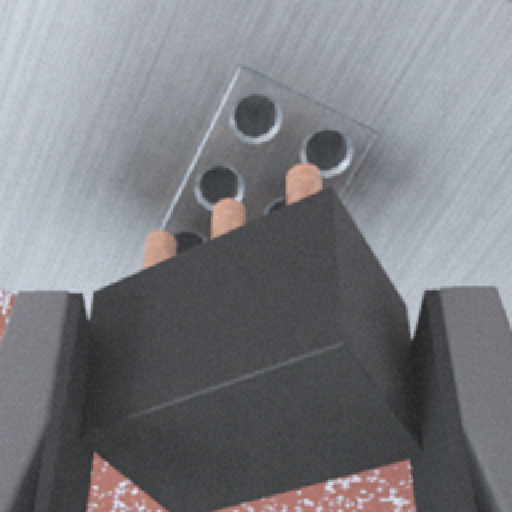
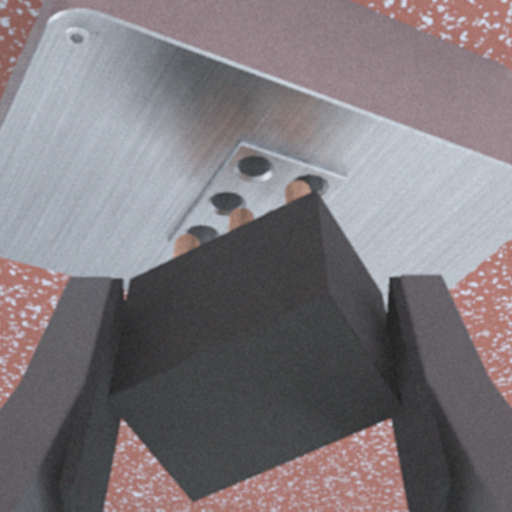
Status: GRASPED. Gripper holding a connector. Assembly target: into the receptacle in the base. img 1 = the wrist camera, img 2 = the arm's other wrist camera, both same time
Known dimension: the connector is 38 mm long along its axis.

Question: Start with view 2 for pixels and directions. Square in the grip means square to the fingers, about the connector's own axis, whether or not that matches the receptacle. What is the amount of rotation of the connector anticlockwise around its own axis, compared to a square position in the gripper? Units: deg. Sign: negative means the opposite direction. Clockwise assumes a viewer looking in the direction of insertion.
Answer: +30
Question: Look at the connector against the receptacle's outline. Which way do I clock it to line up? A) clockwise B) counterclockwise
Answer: B
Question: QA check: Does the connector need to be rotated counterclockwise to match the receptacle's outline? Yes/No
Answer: Yes
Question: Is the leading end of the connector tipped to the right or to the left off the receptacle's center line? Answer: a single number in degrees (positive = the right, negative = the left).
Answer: 0
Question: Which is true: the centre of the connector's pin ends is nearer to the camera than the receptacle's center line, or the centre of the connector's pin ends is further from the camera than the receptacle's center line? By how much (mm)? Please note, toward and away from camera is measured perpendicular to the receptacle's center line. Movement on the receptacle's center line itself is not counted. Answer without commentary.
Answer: 2.0 mm nearer
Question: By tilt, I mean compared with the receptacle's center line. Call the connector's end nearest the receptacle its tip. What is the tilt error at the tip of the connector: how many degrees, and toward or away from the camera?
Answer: 18° away from the camera
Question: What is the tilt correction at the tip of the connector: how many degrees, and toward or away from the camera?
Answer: 18° toward the camera
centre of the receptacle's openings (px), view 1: [253, 203]
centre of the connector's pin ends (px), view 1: [249, 237]
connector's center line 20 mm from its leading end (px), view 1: [248, 338]
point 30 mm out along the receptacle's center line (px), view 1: [255, 295]
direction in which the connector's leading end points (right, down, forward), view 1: [0.07, -0.81, 0.58]
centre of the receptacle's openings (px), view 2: [253, 212]
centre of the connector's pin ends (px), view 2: [257, 240]
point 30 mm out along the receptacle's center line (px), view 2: [252, 358]
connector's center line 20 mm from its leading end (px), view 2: [257, 316]
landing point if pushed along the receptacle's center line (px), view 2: [257, 206]
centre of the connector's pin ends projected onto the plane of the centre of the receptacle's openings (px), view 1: [248, 215]
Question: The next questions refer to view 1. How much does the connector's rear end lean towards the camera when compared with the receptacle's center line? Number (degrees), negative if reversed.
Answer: -18
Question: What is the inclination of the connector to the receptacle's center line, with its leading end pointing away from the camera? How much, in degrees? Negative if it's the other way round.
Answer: -18
